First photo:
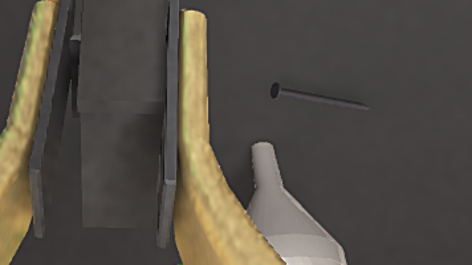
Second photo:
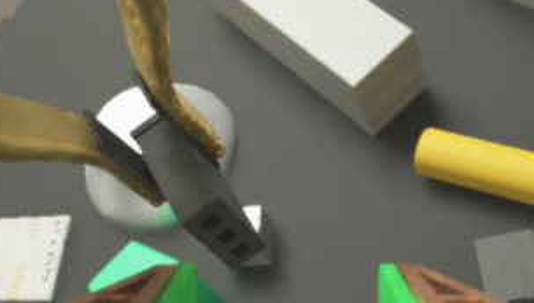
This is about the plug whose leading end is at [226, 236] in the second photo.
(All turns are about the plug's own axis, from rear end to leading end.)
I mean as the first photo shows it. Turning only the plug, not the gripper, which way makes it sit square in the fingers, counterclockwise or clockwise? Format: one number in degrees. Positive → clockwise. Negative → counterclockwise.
4
